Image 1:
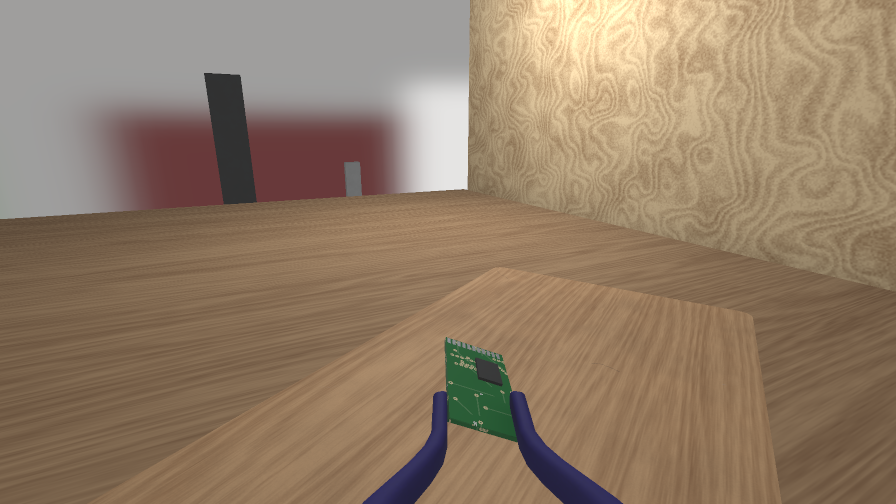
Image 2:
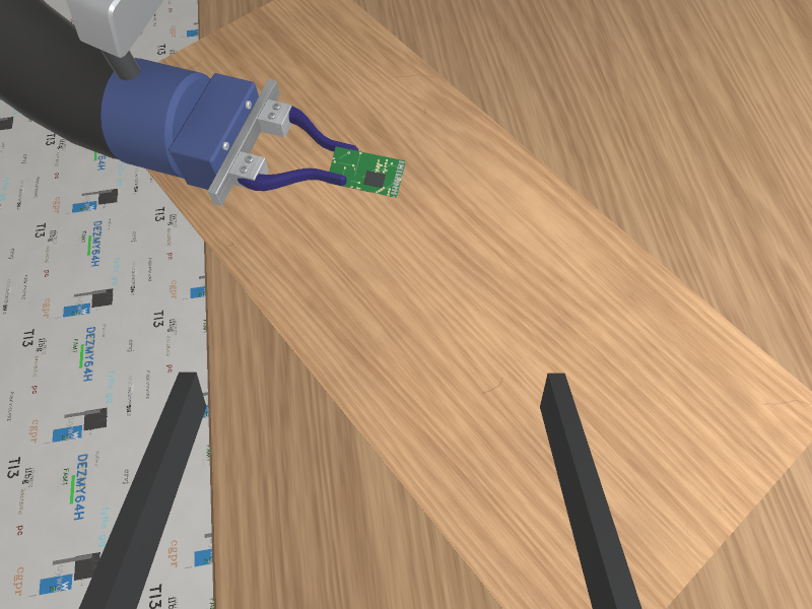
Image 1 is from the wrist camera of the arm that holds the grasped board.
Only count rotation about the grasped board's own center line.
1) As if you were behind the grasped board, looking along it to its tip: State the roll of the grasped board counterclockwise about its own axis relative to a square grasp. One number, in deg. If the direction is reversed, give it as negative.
-21

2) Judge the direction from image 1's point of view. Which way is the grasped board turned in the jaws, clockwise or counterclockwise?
Clockwise

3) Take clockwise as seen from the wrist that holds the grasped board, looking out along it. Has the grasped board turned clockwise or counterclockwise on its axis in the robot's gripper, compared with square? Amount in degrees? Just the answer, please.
Clockwise, 21 deg
